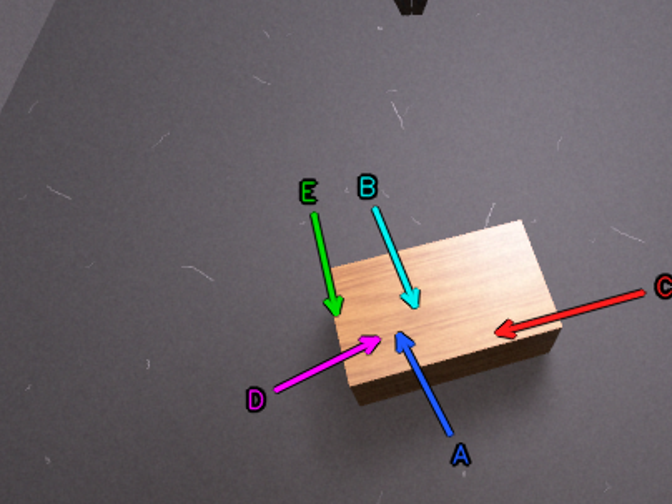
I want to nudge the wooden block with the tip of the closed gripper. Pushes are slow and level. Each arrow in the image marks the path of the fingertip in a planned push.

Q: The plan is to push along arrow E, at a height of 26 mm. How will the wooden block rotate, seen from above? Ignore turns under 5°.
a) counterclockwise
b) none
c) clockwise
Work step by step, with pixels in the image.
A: The push goes from (314, 214) to (336, 313).
In the image, it goes mostly down.
The center of mass is at (440, 313). Projected to the push's height, it's at (440, 307).
The push's line passes left of the center of mass.
Pushing down, left of the center of mass, turns it counterclockwise.
Answer: a
